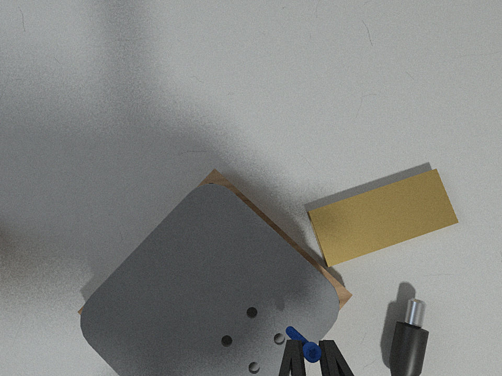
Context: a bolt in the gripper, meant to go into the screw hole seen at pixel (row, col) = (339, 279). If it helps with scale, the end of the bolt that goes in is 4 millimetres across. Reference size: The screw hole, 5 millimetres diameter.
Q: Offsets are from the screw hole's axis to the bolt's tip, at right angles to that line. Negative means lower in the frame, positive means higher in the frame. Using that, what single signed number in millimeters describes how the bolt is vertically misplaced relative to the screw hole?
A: +6 mm
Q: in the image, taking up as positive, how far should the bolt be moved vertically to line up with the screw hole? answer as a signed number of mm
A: -6 mm
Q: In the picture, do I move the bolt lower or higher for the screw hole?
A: Move it lower in the picture.
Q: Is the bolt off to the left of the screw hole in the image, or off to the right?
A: It's off to the right.
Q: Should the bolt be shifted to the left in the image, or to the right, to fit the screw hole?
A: It should be shifted to the left.
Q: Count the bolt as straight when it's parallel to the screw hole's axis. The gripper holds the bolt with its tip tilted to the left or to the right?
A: The tip is tilted to the left.
